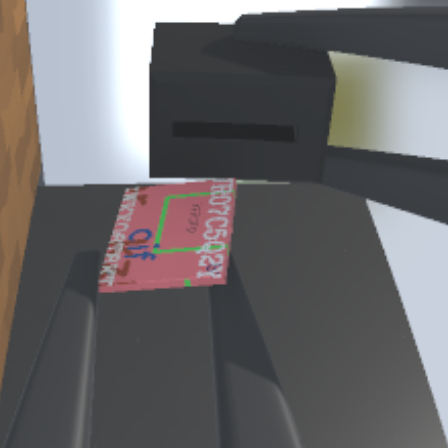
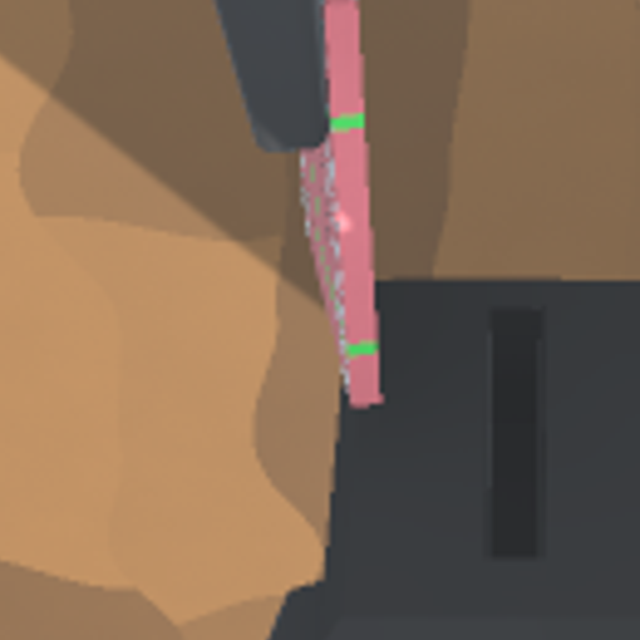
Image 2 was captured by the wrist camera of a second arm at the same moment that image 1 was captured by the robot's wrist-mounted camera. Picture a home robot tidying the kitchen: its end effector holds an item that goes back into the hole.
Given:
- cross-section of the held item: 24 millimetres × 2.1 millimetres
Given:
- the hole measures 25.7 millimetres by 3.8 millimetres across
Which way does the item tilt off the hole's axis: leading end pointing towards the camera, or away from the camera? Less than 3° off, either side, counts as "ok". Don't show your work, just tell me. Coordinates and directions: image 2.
towards

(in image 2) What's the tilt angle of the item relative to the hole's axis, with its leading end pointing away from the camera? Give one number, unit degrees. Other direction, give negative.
-6

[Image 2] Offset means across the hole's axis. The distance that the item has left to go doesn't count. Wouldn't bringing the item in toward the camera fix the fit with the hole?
Yes

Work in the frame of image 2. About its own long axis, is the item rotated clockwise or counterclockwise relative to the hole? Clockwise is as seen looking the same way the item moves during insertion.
counterclockwise

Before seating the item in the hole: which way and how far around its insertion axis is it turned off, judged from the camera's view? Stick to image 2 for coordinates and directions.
counterclockwise 13°

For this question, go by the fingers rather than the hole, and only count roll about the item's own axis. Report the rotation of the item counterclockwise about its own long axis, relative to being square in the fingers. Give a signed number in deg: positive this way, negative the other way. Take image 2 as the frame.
13

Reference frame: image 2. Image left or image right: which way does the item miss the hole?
Image left

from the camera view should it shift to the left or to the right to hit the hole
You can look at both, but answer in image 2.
to the right
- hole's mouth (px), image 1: [235, 132]
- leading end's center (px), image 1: [181, 186]
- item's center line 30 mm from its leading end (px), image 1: [161, 277]
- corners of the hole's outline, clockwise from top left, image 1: [172, 121], [298, 126], [296, 142], [172, 137]
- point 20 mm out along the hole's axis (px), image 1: [238, 186]
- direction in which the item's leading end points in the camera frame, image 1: [0.15, -0.69, 0.71]
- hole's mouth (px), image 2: [515, 423]
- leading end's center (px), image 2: [341, 311]
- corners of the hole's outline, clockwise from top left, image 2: [490, 306], [540, 306], [542, 557], [486, 556]
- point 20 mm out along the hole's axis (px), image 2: [515, 206]
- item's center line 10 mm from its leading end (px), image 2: [333, 201]
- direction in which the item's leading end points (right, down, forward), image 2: [0.00, 0.68, 0.73]
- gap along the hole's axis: 1 mm
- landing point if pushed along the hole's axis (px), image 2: [342, 324]
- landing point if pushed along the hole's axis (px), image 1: [181, 183]
